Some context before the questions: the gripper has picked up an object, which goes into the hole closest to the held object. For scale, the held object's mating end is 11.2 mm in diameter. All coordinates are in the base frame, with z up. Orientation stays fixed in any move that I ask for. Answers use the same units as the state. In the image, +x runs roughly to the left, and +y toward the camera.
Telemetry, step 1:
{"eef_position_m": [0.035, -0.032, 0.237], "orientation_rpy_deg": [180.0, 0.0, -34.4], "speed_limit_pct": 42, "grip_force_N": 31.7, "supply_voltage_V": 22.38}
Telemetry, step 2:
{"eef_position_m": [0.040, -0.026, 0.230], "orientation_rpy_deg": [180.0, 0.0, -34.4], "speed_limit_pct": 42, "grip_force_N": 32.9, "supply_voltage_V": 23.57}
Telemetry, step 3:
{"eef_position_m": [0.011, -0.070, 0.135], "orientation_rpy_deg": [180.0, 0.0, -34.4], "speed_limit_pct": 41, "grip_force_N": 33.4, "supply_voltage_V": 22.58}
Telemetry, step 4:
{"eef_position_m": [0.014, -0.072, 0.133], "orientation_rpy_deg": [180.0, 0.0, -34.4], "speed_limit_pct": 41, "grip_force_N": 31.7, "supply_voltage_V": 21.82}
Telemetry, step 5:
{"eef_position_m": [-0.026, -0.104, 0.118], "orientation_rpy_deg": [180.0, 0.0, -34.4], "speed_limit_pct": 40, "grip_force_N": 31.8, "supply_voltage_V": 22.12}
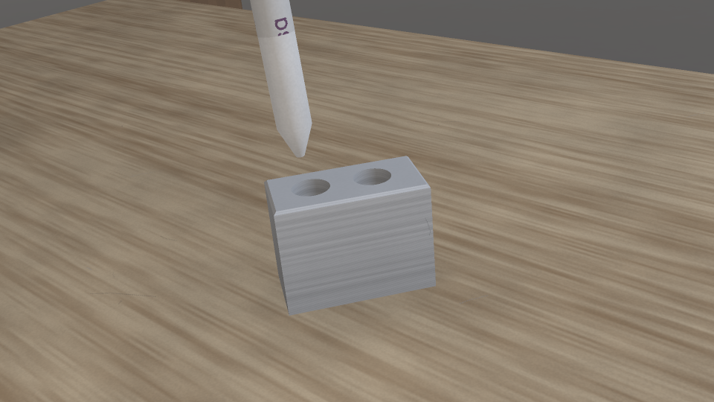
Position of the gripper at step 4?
[0.014, -0.072, 0.133]
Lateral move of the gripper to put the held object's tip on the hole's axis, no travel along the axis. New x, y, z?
[-0.028, -0.102, 0.118]
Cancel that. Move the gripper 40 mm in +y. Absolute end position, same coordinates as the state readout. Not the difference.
[-0.026, -0.064, 0.118]
